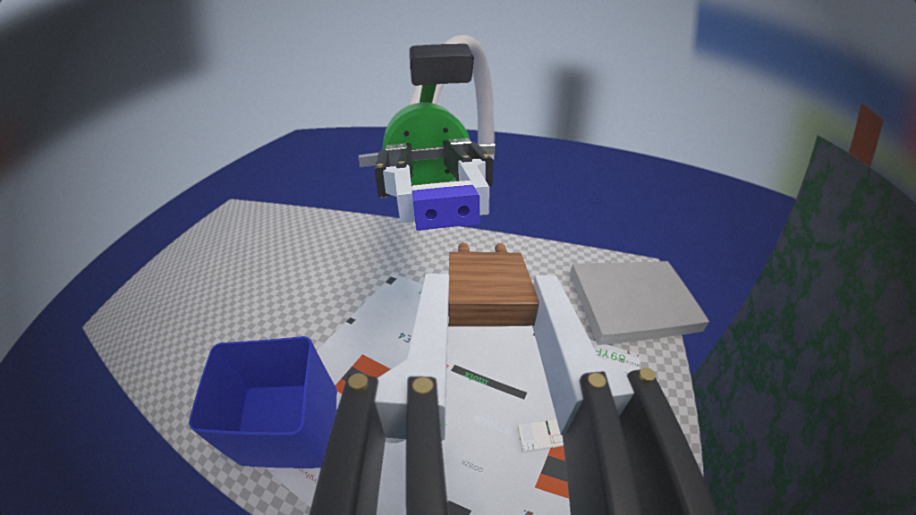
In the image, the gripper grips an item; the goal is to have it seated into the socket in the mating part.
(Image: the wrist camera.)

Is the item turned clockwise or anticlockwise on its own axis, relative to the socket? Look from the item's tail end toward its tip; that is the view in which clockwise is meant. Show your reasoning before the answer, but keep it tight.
Across its tip, its midline runs from [457, 246] to [505, 247]
Matched to the socket, that would run from [457, 248] to [505, 246]
So it's rolled about 4° clockwise
So: Clockwise
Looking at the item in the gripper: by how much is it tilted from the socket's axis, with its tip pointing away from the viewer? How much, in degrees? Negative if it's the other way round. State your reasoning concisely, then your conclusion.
If it were straight, the item would be seen about 34° from end-on
It's seen about 28° from end-on
Its tail end leans 34 - 28 = 6° toward the viewer, so its tip points away from the viewer
So: 6
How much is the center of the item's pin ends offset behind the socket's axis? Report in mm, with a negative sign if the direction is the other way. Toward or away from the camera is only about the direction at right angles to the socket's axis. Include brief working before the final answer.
Tip at [481, 247], socket at [447, 212]
Gap along the axis ≈ 27.2 mm
Pushed straight in, it lands at [470, 221]
Its miss has a component of 16.1 px away from the viewer
Scale that way ≈ 1.64 px/mm
Offset = 16.1 / 1.64 = 9.8 mm
So: 9.8
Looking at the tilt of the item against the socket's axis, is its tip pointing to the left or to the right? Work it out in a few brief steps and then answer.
Tip at [481, 247]
50 mm back along its center line: [493, 315]
If it were straight, that would be at [513, 320]
The difference has a component of 17.0 px to the left
At about 2.87 px/mm, that's 17.0 / 2.87 = 5.9 mm
Its tail end leans asin(5.9 / 50) = 7° that way, so its tip points to the right
So: Right
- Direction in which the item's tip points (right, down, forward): [-0.02, -0.50, 0.87]
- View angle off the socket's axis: 27 deg
